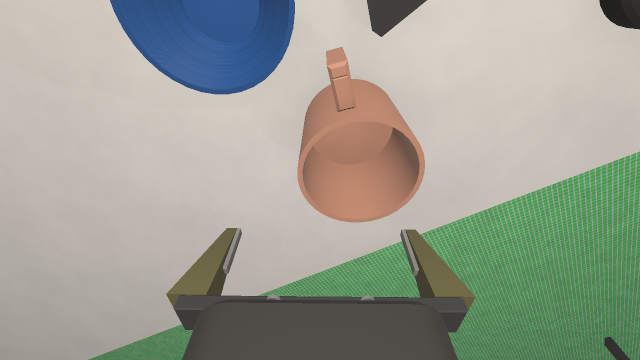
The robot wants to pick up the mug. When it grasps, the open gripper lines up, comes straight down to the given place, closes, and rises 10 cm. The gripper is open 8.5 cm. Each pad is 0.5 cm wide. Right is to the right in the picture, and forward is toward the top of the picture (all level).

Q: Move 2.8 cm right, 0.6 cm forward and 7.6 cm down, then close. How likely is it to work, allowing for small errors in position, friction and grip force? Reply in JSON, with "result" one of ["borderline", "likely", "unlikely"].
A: {"result": "borderline"}

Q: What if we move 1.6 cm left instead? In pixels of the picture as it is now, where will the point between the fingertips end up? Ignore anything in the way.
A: (290, 230)

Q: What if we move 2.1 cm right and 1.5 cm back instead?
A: (358, 249)
